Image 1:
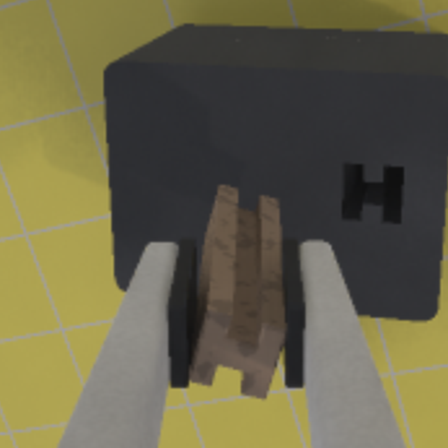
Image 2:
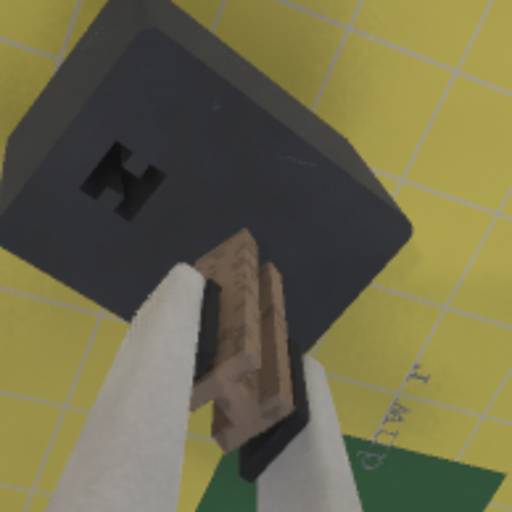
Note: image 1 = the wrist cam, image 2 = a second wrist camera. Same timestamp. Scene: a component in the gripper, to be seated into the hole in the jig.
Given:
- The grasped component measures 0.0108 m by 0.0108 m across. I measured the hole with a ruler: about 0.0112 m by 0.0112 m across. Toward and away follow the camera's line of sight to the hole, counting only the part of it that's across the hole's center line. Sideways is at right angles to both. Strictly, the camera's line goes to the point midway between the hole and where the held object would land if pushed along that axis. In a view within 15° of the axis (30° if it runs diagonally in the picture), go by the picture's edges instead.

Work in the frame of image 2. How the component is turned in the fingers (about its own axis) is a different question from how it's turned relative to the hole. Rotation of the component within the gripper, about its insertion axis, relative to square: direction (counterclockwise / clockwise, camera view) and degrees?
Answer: clockwise, 15.7°
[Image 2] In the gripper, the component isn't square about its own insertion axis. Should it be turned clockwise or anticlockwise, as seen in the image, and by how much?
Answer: anticlockwise, 15.7°
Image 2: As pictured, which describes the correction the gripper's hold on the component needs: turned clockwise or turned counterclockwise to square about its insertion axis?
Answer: It needs to be turned counterclockwise.
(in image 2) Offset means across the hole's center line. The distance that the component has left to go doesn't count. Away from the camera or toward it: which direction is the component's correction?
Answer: Toward the camera.
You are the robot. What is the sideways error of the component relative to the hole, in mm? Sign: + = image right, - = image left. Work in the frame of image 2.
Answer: +16.0 mm
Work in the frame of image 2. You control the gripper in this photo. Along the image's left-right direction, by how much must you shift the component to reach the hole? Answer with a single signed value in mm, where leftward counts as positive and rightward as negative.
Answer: +16.0 mm
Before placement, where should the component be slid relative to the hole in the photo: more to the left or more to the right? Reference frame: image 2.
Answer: It should be slid more to the left.
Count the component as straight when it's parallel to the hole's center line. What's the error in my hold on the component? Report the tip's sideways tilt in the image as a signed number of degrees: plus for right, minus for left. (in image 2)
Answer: 7.8°
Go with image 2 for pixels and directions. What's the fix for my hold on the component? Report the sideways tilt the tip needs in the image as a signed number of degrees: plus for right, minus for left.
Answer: -7.8°
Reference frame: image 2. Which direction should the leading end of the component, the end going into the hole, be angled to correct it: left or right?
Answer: left
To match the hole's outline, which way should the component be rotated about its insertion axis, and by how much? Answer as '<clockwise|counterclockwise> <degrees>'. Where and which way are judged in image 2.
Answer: counterclockwise 15.7
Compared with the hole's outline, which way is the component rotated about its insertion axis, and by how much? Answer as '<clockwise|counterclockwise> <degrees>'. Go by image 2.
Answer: clockwise 15.7
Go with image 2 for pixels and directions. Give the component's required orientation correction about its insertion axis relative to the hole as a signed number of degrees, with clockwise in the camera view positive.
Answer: -15.7°
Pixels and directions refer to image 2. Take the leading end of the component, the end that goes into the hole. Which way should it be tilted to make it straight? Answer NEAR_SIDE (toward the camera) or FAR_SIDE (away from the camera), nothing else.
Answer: NEAR_SIDE
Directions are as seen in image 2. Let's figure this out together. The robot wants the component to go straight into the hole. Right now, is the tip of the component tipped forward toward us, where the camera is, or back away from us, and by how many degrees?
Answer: Back away from us, 9.7 degrees.
